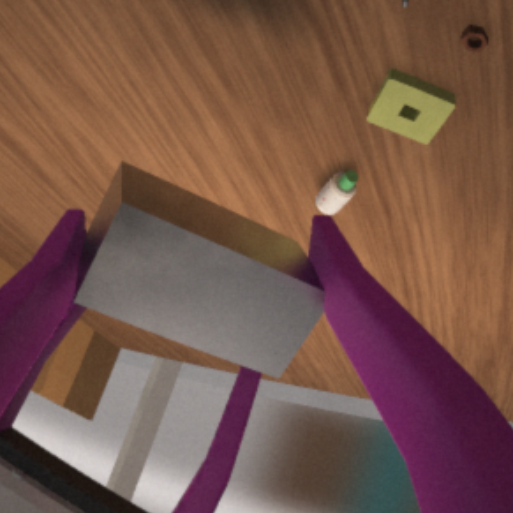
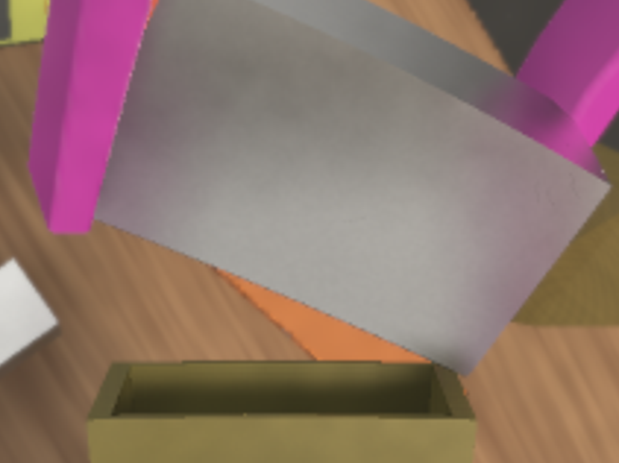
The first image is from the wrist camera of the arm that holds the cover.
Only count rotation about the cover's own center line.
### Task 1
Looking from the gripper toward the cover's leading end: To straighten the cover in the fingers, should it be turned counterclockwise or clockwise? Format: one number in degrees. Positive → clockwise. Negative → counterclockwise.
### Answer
-26.6
